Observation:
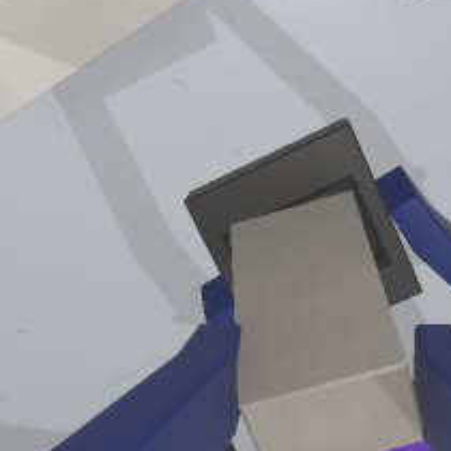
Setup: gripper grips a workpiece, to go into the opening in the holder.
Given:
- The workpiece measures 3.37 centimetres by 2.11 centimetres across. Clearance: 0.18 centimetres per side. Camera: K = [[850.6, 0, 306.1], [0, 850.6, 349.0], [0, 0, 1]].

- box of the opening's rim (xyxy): [229, 183, 383, 313]
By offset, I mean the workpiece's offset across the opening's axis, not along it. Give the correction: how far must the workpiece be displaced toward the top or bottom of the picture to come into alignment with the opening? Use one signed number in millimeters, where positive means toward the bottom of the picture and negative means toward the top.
+5 mm
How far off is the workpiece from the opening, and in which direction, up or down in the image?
5 mm up
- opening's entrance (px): (307, 250)
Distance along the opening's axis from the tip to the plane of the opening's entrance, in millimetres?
Unclear from nearly end-on: probably 0 to 20 mm. A look from the side would help.
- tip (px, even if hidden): (301, 240)
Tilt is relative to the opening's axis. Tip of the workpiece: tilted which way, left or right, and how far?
4° to the left
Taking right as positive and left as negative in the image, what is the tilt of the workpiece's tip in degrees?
-4°
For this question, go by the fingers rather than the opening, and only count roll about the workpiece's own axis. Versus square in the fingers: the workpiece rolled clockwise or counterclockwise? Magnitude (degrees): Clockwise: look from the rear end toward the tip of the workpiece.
14° counterclockwise
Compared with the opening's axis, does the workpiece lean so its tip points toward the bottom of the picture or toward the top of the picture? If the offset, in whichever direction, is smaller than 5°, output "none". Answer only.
up
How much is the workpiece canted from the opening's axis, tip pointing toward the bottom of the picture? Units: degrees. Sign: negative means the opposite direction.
-16
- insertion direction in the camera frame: [-0.02, -0.33, 0.95]
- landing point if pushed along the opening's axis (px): (300, 232)
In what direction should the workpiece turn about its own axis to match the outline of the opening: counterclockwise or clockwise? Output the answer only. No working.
counterclockwise
